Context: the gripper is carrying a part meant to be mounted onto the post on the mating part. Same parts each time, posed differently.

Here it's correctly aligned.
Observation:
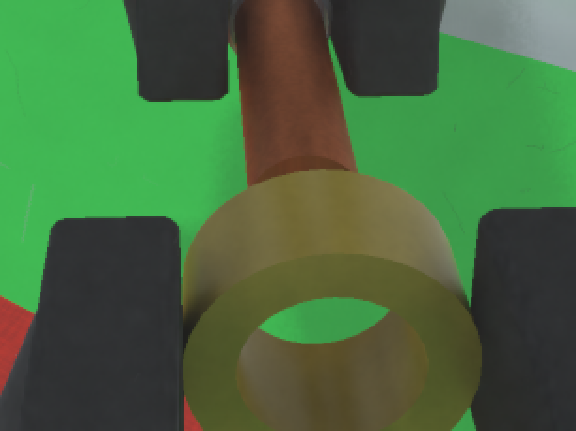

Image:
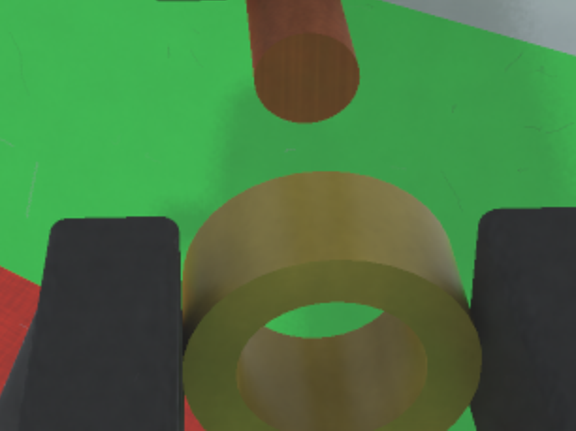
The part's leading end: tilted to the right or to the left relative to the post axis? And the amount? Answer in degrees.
0 degrees
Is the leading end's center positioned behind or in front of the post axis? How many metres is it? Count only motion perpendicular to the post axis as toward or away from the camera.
Behind, 0.0042 m
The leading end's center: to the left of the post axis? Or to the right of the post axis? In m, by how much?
Left, 0.0016 m

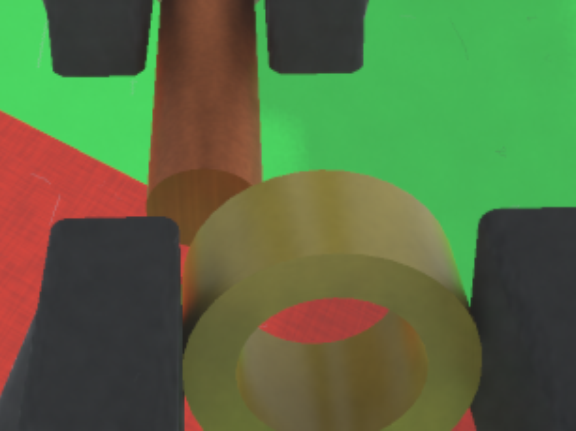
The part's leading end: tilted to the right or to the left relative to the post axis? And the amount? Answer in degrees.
Left, 2 degrees
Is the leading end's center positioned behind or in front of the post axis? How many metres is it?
Behind, 0.0004 m
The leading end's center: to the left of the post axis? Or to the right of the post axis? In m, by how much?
Right, 0.0073 m

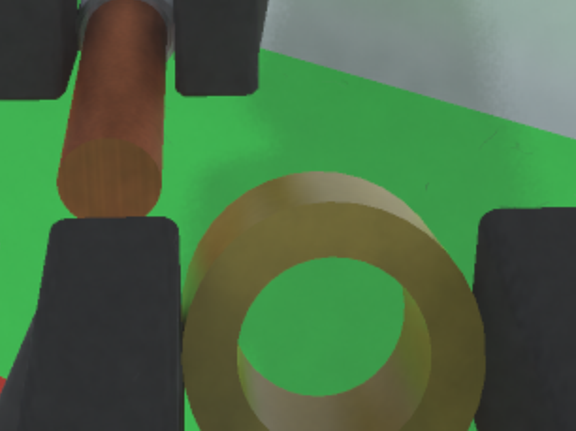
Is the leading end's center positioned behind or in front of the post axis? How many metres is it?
In front, 0.0006 m
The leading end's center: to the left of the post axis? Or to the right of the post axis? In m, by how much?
Right, 0.0144 m

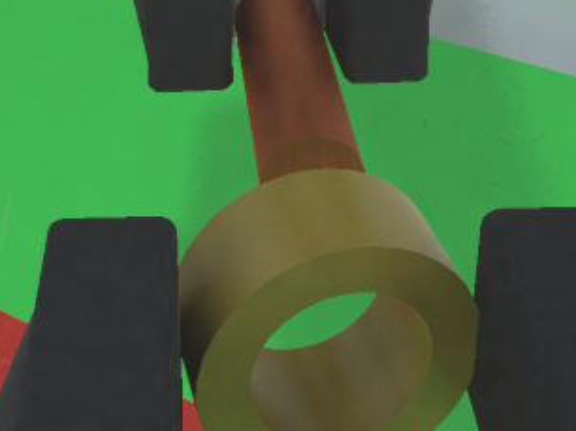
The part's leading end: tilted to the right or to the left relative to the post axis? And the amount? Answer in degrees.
Left, 10 degrees
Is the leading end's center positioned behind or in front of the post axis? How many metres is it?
In front, 0.0028 m
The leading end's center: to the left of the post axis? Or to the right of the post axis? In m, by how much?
Left, 0.0021 m
